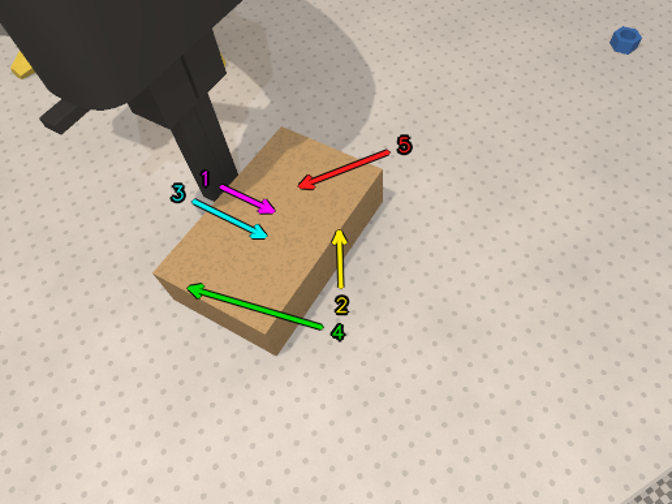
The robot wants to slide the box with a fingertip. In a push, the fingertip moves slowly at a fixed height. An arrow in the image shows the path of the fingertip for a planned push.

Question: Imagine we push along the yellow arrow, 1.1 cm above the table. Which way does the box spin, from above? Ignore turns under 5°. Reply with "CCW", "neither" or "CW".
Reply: CCW
